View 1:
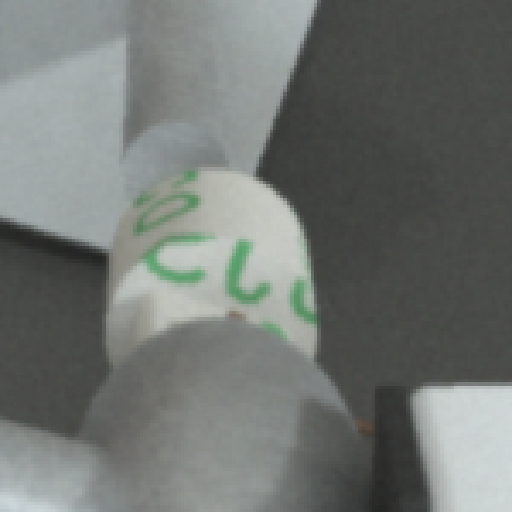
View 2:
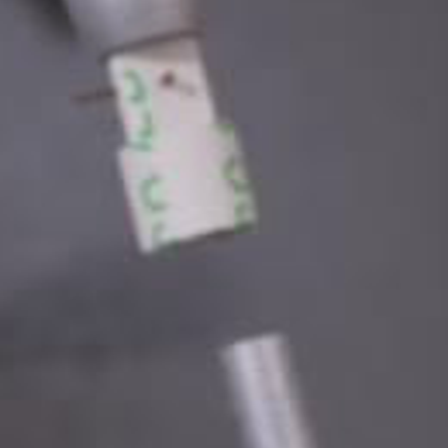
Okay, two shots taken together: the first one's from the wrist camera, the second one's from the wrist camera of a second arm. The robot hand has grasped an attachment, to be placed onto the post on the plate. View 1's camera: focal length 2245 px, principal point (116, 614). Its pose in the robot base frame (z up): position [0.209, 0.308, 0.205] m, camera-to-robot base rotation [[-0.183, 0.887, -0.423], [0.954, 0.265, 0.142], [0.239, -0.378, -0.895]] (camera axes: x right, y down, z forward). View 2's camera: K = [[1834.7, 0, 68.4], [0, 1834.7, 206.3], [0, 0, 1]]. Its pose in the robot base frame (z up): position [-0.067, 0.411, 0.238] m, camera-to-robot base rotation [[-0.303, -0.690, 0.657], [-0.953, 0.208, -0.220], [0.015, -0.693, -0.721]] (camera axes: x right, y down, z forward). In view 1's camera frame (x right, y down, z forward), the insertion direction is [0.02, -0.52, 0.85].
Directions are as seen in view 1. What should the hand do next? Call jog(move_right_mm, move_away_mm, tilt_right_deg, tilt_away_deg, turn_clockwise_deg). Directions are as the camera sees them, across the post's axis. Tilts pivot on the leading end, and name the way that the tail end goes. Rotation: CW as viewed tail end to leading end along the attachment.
jog(-2.7, -2.1, 0, 0, 0)
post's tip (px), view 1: (175, 174)
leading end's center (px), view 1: (208, 262)
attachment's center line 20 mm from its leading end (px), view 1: (212, 360)
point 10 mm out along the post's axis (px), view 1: (176, 215)
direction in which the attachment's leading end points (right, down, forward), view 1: [0.02, -0.52, 0.85]
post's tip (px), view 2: (252, 341)
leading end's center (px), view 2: (201, 240)
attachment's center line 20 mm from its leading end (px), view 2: (166, 109)
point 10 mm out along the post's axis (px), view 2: (234, 274)
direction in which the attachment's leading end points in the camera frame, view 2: [0.24, 0.96, -0.14]
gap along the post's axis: 15.9 mm
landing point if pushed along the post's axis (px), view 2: (229, 347)
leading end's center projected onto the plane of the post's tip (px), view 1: (205, 195)
